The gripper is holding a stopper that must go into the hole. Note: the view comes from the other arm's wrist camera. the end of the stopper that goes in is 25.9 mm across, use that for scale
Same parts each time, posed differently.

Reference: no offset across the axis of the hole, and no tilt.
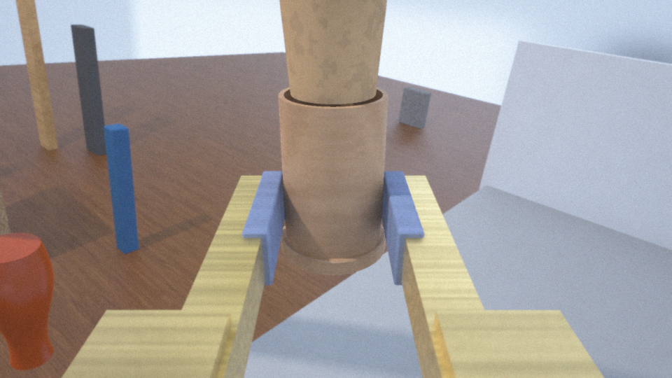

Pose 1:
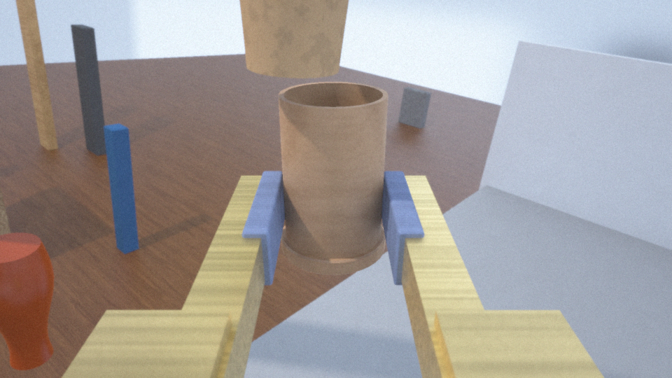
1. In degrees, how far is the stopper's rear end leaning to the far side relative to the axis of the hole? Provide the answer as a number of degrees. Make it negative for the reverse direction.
-0.3
